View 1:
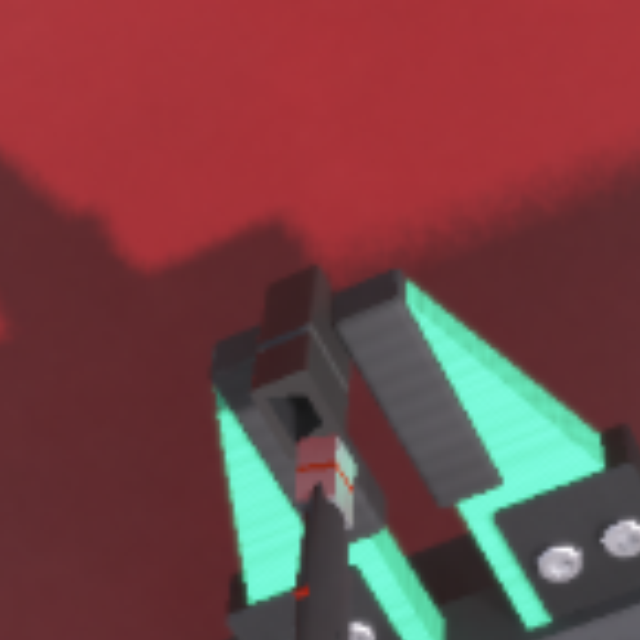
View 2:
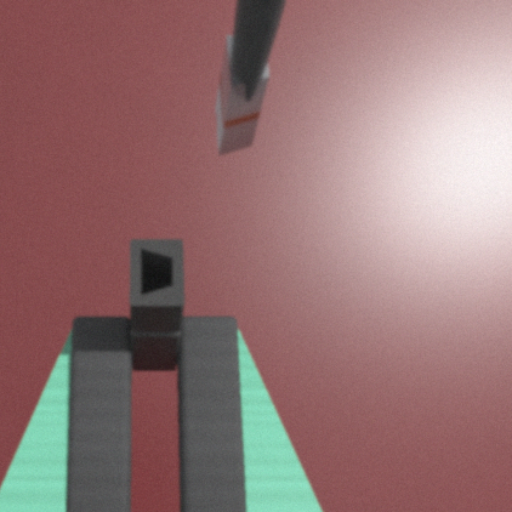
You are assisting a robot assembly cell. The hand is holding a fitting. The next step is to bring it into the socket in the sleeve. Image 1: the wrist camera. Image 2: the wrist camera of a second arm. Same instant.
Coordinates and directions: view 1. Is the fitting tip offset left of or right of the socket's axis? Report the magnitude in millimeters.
Right, 3.4 mm
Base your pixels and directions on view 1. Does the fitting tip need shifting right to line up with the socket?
No
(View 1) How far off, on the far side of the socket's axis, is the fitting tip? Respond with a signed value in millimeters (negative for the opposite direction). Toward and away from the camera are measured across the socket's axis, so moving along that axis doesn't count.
-8.1
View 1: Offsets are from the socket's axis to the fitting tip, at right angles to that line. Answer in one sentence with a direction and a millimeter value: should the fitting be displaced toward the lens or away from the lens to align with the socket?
It should be displaced 8.1 mm away from the lens.
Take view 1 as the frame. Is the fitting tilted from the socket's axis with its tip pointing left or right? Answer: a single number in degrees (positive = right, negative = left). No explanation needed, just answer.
-1
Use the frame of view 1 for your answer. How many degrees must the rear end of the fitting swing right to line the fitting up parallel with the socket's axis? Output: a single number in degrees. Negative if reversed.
-1
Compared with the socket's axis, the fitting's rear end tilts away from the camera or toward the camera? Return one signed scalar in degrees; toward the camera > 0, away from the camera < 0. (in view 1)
-2
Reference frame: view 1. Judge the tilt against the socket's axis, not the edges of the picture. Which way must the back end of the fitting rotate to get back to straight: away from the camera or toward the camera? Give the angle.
Toward the camera, 2°
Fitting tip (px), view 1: x=329, y=454
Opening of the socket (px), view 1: x=297, y=415
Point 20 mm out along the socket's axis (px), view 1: x=284, y=531
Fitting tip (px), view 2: x=233, y=132
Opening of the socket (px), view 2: x=156, y=271
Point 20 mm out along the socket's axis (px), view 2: x=160, y=168
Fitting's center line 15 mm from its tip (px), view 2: x=258, y=8
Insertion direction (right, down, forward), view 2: [0.00, 0.40, 0.92]
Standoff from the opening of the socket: 18.8 mm
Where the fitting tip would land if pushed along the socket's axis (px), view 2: x=214, y=234
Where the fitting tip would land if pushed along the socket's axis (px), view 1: x=338, y=349
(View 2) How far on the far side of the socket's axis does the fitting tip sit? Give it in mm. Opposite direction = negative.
5.9
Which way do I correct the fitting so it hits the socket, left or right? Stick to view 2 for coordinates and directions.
left
